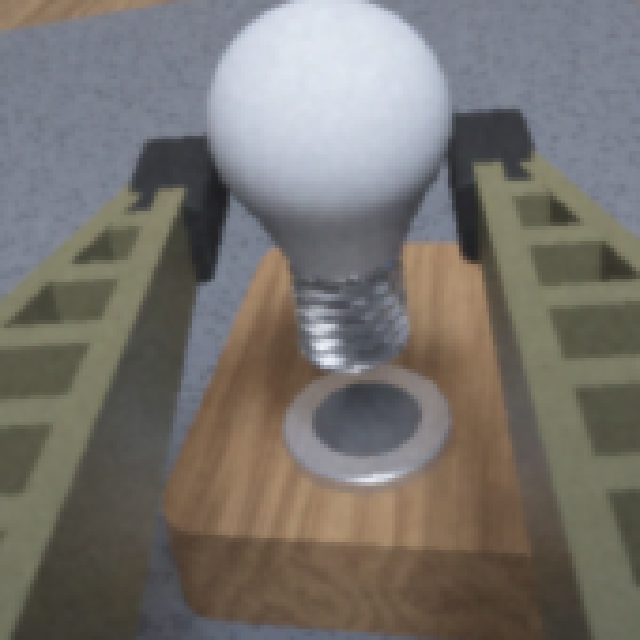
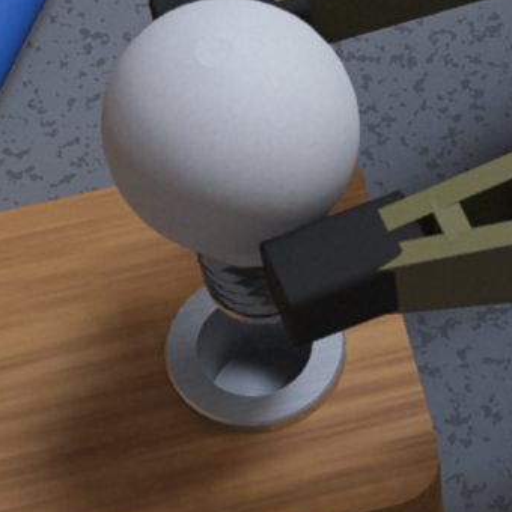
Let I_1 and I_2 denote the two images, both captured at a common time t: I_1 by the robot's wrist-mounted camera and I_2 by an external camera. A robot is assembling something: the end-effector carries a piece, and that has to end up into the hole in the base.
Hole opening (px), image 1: [366, 417]
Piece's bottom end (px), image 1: [354, 340]
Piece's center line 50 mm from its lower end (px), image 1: [318, 28]
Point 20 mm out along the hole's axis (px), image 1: [355, 316]
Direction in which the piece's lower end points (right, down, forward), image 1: [0.10, 0.89, 0.45]
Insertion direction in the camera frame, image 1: [0.10, 0.89, 0.45]
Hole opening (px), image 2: [254, 344]
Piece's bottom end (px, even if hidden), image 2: [263, 276]
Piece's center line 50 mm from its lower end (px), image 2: [218, 67]
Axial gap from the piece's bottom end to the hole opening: 18.1 mm
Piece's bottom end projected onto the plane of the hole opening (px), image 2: [276, 337]
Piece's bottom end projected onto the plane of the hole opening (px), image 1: [365, 432]

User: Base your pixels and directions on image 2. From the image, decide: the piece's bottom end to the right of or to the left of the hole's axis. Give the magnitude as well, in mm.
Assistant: Right, 3.4 mm

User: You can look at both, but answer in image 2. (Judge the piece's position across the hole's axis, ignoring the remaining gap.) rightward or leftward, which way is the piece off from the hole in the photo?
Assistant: rightward

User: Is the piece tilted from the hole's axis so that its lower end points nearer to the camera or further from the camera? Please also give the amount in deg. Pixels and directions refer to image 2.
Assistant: 0 degrees
